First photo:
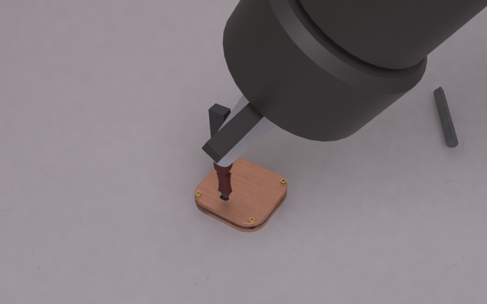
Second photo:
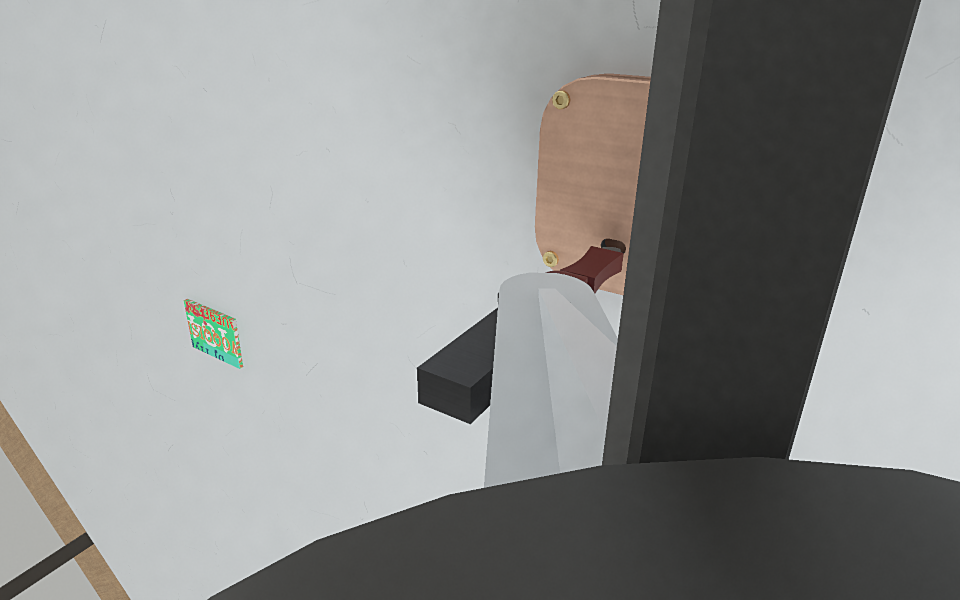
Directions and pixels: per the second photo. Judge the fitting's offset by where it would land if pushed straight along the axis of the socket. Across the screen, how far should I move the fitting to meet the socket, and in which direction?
1.1 mm to the left

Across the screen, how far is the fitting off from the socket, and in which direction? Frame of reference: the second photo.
1.1 mm to the right

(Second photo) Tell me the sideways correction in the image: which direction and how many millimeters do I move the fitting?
Left, 1.1 mm
